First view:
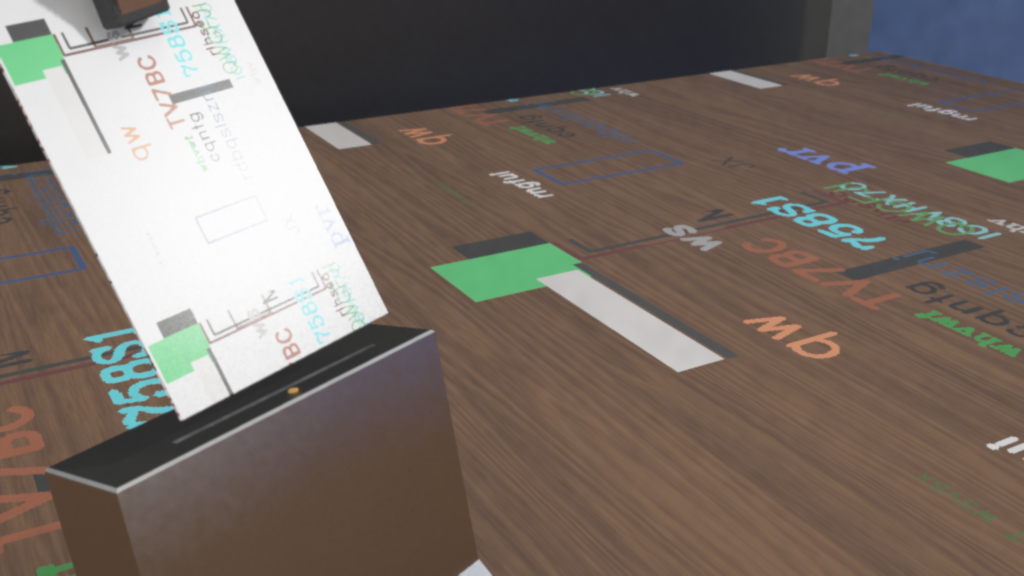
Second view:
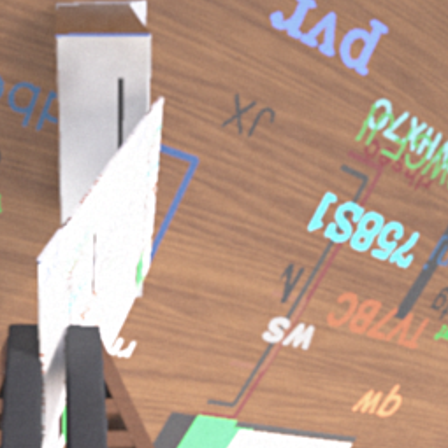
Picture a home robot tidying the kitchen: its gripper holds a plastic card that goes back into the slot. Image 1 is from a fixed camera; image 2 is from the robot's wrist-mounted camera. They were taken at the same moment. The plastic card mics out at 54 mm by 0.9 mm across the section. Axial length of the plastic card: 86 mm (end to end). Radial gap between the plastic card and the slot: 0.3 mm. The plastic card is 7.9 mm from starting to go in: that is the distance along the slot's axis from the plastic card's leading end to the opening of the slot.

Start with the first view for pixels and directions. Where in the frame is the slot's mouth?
(282, 389)
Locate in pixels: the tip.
(293, 362)
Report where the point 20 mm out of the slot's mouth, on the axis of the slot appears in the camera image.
(261, 299)
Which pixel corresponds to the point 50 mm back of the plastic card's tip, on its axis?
(180, 139)
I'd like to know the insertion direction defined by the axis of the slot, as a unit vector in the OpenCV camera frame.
[0.16, 0.95, 0.27]
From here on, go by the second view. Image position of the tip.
(154, 187)
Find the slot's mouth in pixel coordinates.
(119, 168)
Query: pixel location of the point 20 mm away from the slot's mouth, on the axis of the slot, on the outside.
(125, 196)
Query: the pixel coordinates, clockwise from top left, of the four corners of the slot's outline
(118, 80), (123, 80), (121, 247), (115, 248)
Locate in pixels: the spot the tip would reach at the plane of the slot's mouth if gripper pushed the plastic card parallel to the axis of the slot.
(150, 176)
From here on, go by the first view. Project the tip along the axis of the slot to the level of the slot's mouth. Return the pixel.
(301, 398)
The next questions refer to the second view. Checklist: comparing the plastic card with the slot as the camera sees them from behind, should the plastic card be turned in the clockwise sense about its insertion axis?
No
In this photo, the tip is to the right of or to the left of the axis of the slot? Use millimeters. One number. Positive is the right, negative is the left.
8
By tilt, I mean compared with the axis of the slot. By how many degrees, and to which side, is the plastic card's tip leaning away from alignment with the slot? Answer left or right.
19.9 degrees, right
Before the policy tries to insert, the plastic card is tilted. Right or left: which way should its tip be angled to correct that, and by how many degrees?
Left, 19.9 degrees
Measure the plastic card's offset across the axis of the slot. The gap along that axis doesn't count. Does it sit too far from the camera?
Yes.
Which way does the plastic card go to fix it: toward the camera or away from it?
Toward the camera, 5 mm.
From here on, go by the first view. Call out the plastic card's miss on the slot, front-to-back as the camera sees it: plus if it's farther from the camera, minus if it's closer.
-9 mm
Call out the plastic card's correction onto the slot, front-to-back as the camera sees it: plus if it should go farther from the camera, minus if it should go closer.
+9 mm
